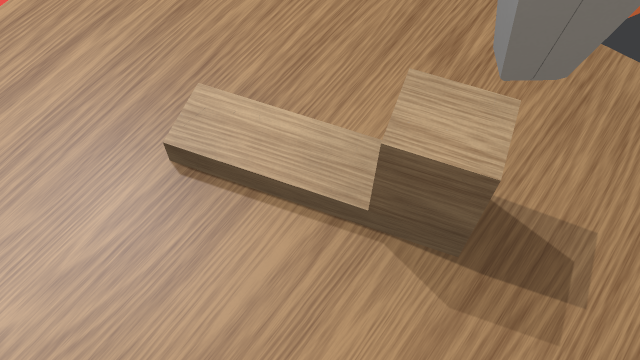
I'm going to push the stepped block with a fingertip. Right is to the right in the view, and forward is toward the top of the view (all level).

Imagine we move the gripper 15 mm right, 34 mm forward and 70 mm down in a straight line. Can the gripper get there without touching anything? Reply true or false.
false
